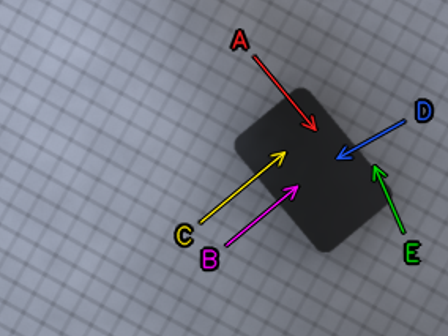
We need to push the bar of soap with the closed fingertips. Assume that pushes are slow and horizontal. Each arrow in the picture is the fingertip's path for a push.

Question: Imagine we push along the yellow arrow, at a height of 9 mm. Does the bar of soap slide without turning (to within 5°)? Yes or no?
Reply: No
